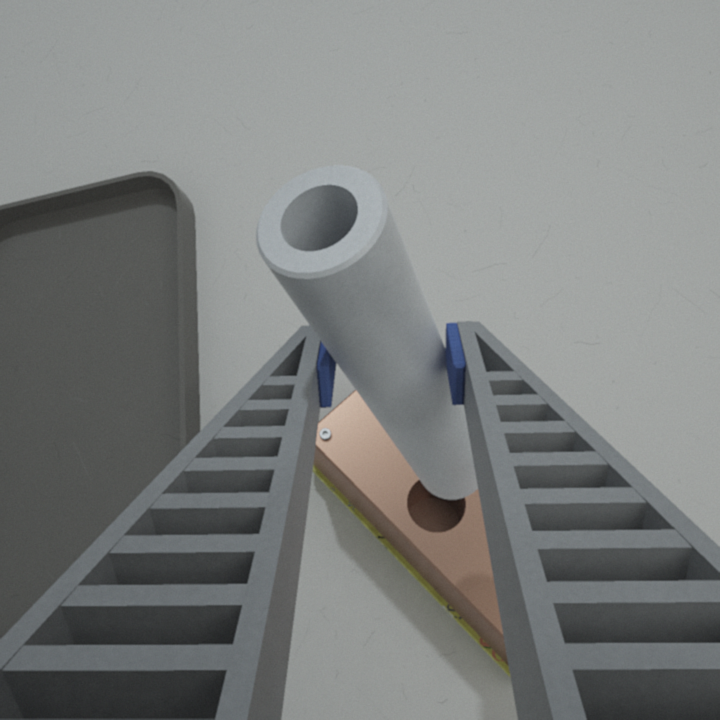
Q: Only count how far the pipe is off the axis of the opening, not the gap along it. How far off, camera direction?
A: 2 mm too close to the camera.
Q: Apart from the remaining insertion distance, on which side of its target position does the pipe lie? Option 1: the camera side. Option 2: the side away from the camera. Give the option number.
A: 1
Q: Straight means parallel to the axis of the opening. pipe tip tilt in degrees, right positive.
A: 13
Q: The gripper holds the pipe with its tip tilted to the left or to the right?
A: The tip is tilted to the right.
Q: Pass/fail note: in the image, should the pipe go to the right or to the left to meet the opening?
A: To the left
